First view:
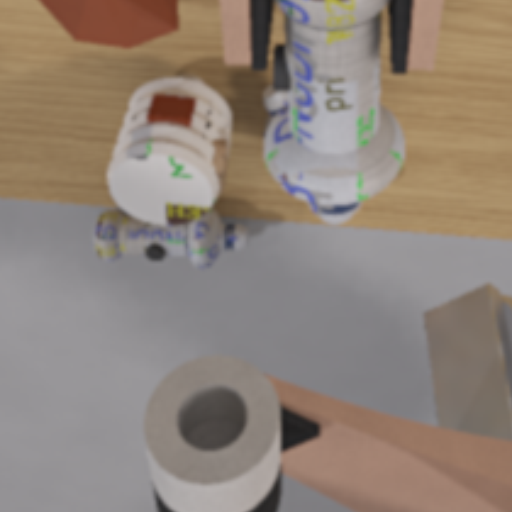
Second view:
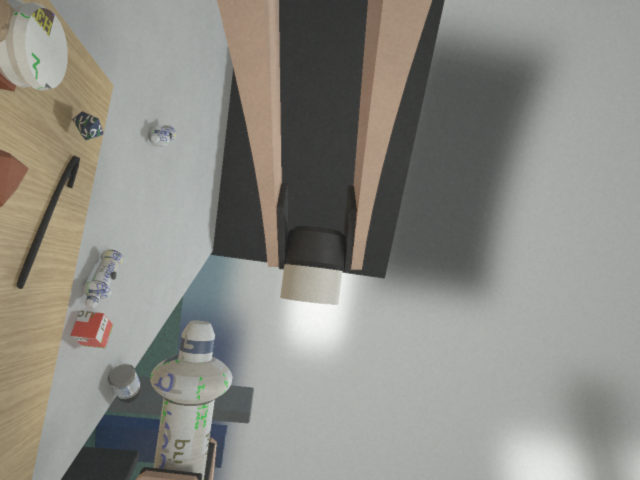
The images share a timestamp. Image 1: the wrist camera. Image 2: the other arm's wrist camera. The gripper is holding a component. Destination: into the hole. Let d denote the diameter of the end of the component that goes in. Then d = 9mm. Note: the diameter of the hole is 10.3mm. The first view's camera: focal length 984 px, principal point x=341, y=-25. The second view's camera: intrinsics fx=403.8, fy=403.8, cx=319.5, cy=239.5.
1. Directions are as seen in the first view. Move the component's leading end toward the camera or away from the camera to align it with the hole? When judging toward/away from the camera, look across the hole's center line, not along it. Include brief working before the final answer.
The first view: tip at x=335, y=210, hole at x=212, y=416
The second view: tip at x=200, y=322, hole at x=309, y=300
Let g be the gap along the axis, d the offset away from the first view's camera, and s the offset to the right in the first view
s ≈ 19.4 mm
In the first view it looks 28.0 mm out along the axis: 0.49 g + 0.86 d - 0.11 s = 28.0
In the second view it looks 9.7 mm out along the axis: 1.0 g + 0.06 s = 9.7
Solving: g = 8.5 mm, d = 30.2 mm
So: toward
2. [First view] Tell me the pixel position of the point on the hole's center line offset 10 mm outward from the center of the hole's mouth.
x=209, y=377
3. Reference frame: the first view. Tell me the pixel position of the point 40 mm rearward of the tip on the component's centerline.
x=332, y=23
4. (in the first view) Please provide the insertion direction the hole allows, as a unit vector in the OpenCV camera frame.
[-0.03, 0.80, 0.60]
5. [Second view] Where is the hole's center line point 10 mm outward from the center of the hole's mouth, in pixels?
x=305, y=331
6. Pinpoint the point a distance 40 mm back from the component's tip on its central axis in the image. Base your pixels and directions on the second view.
x=179, y=466
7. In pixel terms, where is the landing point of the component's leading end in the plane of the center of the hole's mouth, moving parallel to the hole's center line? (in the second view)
x=204, y=292
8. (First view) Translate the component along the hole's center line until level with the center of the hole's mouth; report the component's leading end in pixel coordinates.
x=334, y=243
